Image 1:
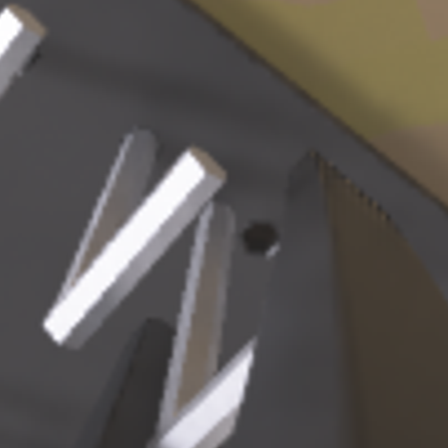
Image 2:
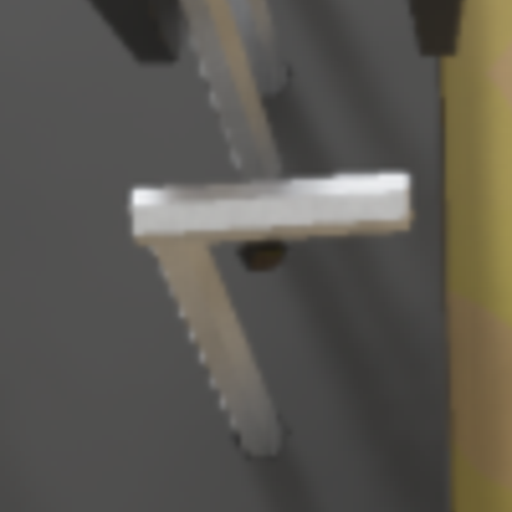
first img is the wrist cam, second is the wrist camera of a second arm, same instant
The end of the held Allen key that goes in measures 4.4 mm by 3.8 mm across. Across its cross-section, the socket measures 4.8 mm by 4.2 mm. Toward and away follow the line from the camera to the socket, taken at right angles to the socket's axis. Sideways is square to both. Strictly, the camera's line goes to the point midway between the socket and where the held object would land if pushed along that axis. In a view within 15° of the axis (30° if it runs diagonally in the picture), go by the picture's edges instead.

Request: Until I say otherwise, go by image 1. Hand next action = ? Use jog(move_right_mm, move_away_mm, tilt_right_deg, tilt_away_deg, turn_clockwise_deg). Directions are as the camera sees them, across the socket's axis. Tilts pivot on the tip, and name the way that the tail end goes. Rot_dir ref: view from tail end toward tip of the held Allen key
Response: jog(5.6, 3.8, 0, 0, -2)
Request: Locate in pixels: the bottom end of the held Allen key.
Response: x=218, y=217
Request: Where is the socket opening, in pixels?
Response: x=260, y=239
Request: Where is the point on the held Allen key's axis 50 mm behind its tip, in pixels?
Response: x=183, y=425
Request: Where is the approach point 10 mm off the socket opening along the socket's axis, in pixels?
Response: x=258, y=271
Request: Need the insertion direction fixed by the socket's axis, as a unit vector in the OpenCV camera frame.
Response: [0.05, -0.21, 0.98]
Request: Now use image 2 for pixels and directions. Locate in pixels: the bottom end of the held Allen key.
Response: x=260, y=170
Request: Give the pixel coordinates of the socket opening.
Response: x=263, y=249
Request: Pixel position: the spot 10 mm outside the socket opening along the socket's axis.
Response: x=247, y=205
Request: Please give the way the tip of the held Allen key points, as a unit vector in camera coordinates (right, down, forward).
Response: [0.02, 0.47, 0.88]
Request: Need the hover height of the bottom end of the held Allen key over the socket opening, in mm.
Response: 3.6 mm
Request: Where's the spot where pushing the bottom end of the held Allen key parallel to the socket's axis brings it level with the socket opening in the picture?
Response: x=265, y=187
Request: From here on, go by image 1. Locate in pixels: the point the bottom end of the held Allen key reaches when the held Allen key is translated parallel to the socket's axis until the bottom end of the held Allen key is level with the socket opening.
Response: x=219, y=206
